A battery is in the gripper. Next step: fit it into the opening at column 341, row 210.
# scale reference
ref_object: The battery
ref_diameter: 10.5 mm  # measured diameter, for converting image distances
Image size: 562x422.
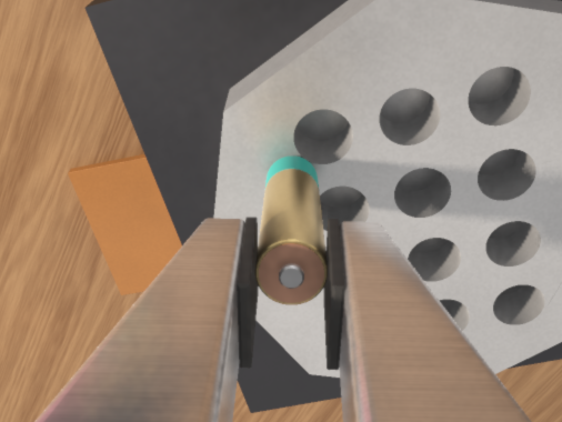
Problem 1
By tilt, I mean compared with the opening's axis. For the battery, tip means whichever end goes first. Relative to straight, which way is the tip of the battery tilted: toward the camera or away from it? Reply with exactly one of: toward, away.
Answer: away
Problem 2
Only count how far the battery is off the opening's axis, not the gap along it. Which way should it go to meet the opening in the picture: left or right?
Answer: Right
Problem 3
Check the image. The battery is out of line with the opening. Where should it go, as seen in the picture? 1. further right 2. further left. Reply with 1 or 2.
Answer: 1
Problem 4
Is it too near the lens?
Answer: Yes
